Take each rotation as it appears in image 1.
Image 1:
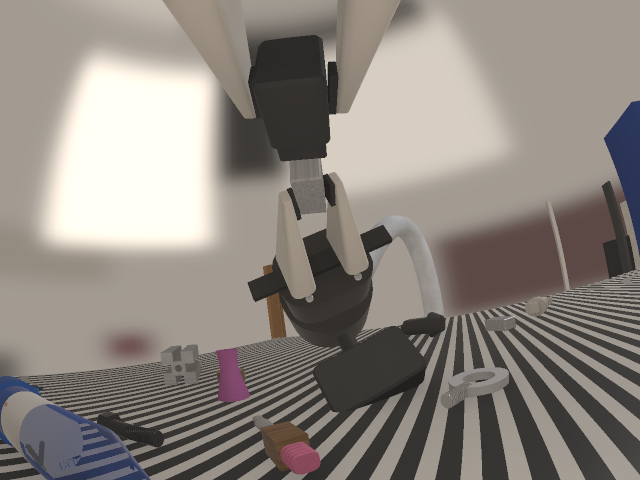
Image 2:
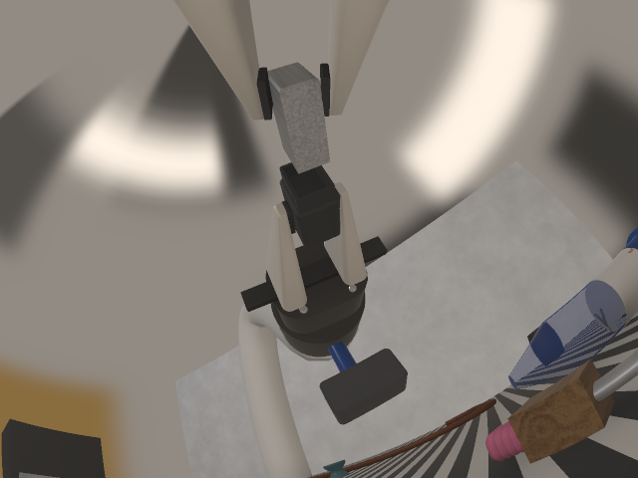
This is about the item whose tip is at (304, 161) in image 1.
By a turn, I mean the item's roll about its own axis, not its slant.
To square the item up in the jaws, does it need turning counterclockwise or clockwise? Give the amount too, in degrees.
counterclockwise, 21°
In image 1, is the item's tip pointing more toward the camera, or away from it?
toward
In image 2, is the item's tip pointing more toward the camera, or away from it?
away
